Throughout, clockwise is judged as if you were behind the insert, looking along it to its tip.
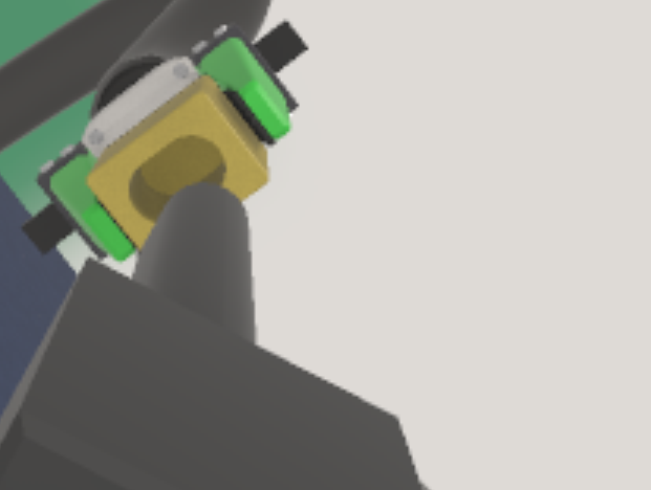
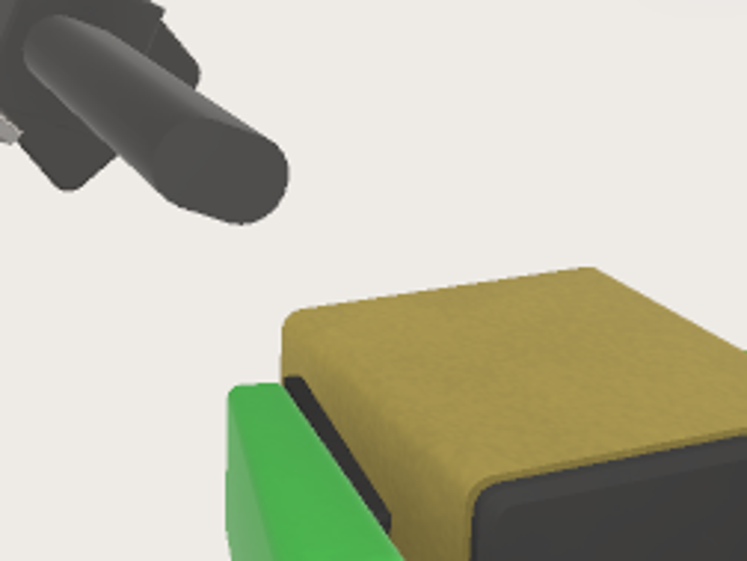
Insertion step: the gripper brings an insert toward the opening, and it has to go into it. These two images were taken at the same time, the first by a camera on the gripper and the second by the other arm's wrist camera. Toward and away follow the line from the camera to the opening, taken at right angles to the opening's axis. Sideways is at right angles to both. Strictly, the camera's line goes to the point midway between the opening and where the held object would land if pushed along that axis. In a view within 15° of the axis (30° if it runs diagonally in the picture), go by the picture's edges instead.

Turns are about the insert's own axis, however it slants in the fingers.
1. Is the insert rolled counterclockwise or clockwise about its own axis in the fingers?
clockwise
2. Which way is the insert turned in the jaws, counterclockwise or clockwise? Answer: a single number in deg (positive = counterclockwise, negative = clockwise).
-21
